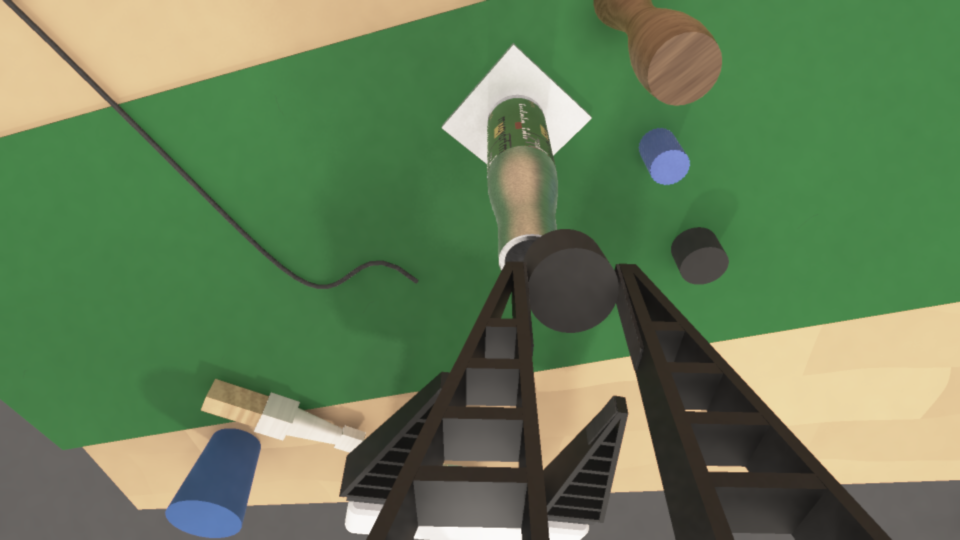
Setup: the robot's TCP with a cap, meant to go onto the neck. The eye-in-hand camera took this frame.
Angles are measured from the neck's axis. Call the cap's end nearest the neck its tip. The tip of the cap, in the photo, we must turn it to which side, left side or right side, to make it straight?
right
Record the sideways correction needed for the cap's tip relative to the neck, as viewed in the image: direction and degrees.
Right, 3°
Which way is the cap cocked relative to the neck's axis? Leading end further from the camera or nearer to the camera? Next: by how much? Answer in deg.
17° further
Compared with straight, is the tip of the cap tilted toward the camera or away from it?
The tip is tilted 17° away from the camera.
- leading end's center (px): (563, 268)
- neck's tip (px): (530, 261)
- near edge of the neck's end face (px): (526, 235)
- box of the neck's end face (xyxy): [498, 234, 562, 285]
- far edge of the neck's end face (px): (534, 285)
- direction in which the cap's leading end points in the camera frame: [0.01, -0.34, 0.94]
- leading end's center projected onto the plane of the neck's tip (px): (561, 258)
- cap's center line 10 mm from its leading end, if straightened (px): (567, 291)
